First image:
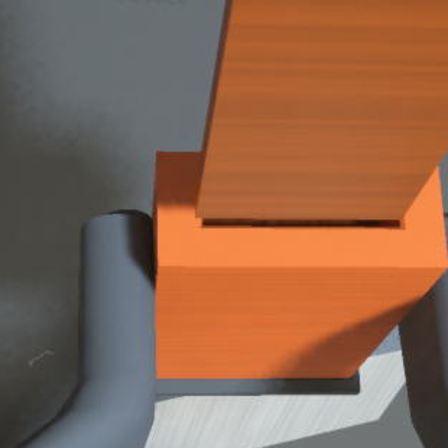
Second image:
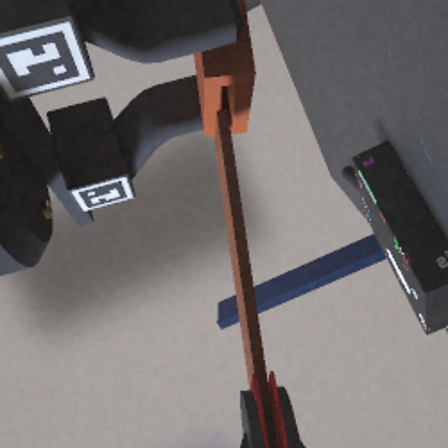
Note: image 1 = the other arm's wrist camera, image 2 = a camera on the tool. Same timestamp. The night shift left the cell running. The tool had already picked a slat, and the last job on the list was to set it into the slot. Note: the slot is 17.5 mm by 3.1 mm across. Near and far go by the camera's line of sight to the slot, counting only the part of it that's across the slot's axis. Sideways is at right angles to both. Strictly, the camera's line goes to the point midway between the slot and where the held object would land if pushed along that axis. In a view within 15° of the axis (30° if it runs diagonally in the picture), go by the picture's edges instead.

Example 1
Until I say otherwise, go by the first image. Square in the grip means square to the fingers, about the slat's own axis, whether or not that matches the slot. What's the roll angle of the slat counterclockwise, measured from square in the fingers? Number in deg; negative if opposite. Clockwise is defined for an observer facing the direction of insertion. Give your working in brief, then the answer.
Across its tip, its midline runs from (194, 205) to (400, 207)
Square in the fingers, that would run from (194, 205) to (400, 207)
So it's rolled about 0°
Final answer: 0
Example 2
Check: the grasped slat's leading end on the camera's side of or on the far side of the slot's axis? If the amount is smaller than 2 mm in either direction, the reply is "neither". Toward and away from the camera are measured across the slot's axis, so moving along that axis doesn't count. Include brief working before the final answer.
The first image: tip at (298, 206), slot at (301, 208)
The second image: tip at (220, 129), slot at (227, 108)
Let g be the gap along the axis, d the offset away from the first image's camera, and s the offset to the right in the first image
s ≈ -0.3 mm
In the first image it looks 0.1 mm out along the axis: 0.45 g + 0.9 d = 0.1
In the second image it looks 4.1 mm out along the axis: 0.87 g + 0.25 d + 0.43 s = 4.1
Solving: g = 5.6 mm, d = -2.7 mm
Final answer: Camera's side
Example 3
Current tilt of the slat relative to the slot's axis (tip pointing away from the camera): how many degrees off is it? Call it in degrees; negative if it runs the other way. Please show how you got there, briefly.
If it were straight, the slat would be seen about 26° from end-on
It's seen about 27° from end-on
Its back end leans 27 - 26 = 1° away from the camera, so its tip points towards the camera
Final answer: -1
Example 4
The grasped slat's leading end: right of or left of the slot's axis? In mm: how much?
Left, 0.3 mm
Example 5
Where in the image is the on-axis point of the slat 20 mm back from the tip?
(354, 67)
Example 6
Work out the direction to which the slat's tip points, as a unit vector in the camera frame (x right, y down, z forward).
[-0.07, 0.29, 0.96]
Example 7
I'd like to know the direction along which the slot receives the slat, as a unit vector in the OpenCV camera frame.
[-0.07, 0.28, 0.96]
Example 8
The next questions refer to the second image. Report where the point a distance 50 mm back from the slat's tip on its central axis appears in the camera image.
(252, 348)
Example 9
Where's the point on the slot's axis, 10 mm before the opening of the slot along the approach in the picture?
(233, 148)
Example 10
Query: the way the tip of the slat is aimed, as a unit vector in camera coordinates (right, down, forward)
[-0.13, -0.98, 0.17]
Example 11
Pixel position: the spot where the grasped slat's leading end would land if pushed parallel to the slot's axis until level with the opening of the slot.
(217, 106)
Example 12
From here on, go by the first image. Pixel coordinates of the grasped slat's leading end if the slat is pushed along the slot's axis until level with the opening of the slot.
(286, 234)
